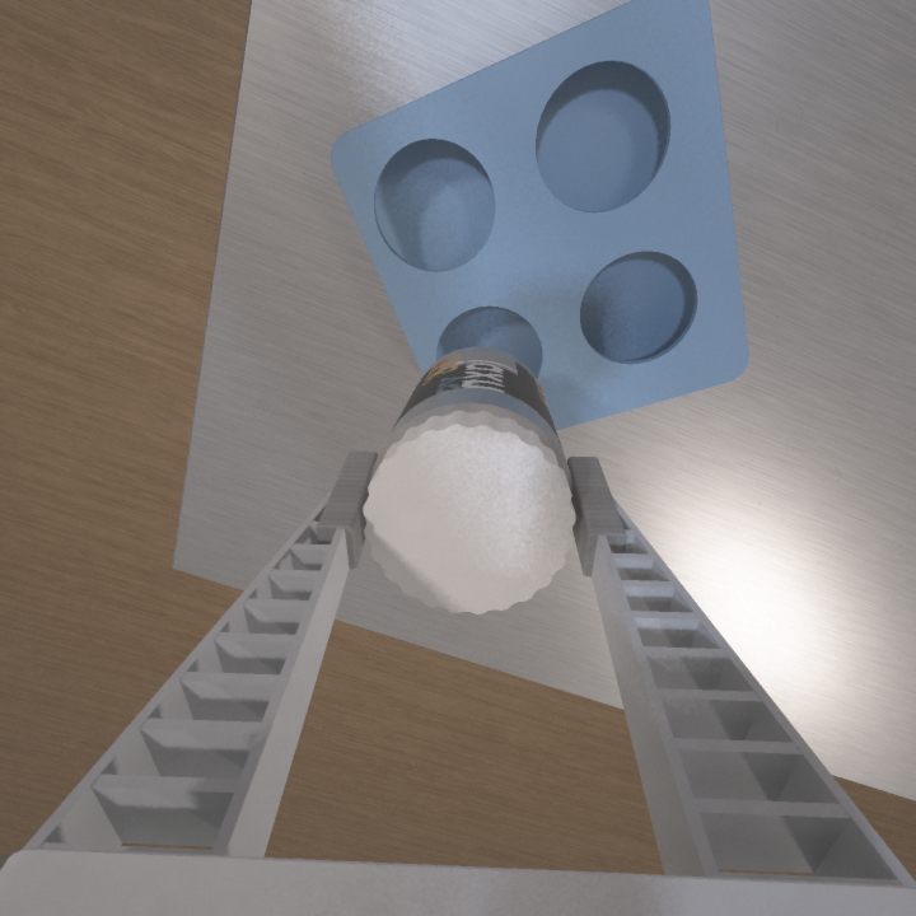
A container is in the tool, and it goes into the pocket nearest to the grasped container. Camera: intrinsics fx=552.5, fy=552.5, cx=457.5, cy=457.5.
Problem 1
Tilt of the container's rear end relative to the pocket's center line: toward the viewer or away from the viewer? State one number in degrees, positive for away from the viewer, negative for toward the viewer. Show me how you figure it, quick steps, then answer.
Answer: If it were straight, the container would be seen about 27° from end-on
It's seen about 16° from end-on
Its rear end leans 27 - 16 = 11° toward the viewer, so its leading end points away from the viewer
Answer: -11
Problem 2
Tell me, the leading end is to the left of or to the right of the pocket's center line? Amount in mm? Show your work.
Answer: Leading end at (478, 412), pocket at (489, 359)
Gap along the axis ≈ 75.0 mm
Pushed straight in, it lands at (483, 349)
Its miss has a component of 5.8 px to the left
Scale that way ≈ 1.82 px/mm
Offset = 5.8 / 1.82 = 3.2 mm
Answer: 3.2 mm left
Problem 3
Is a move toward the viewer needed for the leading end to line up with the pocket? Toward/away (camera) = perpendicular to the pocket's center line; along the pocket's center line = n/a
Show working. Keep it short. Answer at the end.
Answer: Leading end at (478, 412), pocket at (489, 359)
Gap along the axis ≈ 75.0 mm
Pushed straight in, it lands at (483, 349)
Its miss has a component of 9.7 px toward the viewer
Scale that way ≈ 1.72 px/mm
Offset = 9.7 / 1.72 = 5.6 mm
Answer: No
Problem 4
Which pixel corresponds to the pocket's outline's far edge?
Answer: (485, 406)
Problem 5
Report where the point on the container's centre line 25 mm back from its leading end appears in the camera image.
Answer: (476, 430)
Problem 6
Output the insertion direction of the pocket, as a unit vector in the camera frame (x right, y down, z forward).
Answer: [0.07, -0.53, 0.84]
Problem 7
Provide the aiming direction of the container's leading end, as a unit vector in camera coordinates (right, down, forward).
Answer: [0.06, -0.36, 0.93]
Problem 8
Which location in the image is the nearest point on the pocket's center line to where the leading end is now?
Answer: (485, 424)
